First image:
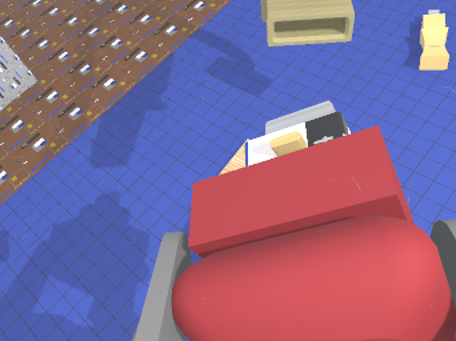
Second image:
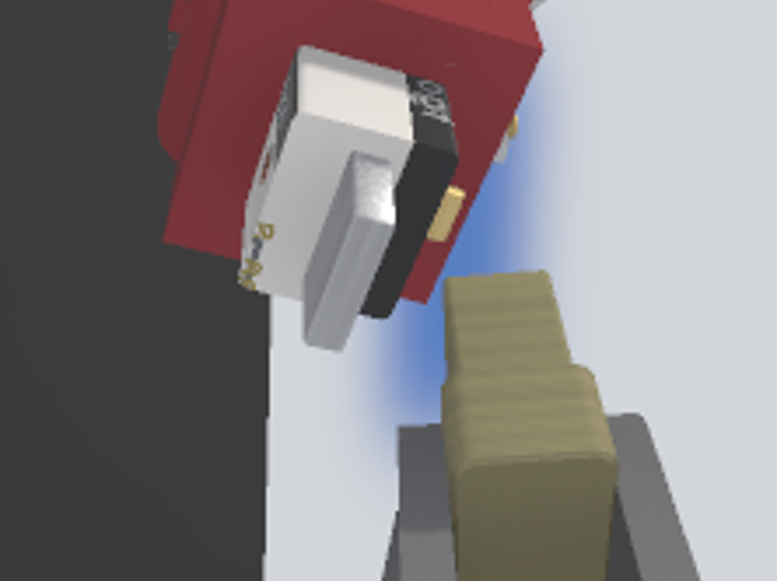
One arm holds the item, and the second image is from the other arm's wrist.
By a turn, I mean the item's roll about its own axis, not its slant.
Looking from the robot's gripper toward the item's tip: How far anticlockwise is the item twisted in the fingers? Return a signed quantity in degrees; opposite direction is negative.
22.3
